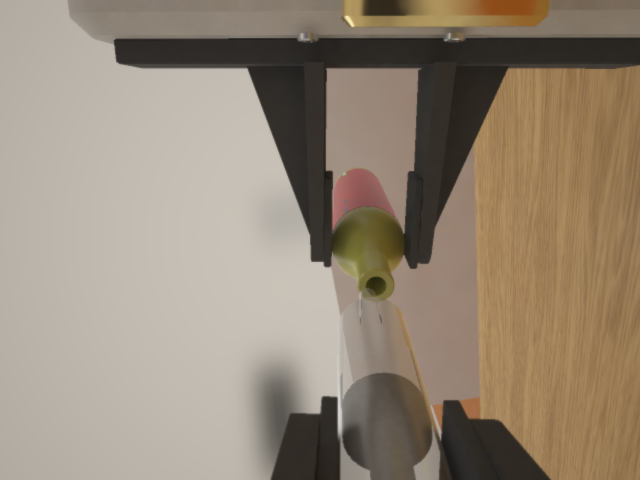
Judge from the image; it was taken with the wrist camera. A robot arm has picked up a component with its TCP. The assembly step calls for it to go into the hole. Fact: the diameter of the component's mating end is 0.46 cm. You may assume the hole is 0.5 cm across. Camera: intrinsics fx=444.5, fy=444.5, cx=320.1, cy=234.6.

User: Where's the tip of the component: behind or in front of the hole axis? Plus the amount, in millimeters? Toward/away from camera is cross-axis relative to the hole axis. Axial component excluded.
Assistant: behind, 1.3 mm
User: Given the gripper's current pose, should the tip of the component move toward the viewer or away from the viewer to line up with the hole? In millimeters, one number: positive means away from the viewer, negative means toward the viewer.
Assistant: -1.3
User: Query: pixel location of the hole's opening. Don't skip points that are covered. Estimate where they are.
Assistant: (376, 286)
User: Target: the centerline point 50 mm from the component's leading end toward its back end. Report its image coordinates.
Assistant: (390, 460)
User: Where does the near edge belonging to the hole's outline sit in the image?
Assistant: (374, 276)
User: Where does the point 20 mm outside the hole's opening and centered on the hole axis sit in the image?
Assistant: (384, 327)
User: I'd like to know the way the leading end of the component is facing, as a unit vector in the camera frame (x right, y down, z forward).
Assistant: [0.04, -0.29, 0.96]
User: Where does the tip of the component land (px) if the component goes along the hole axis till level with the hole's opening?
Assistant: (366, 292)
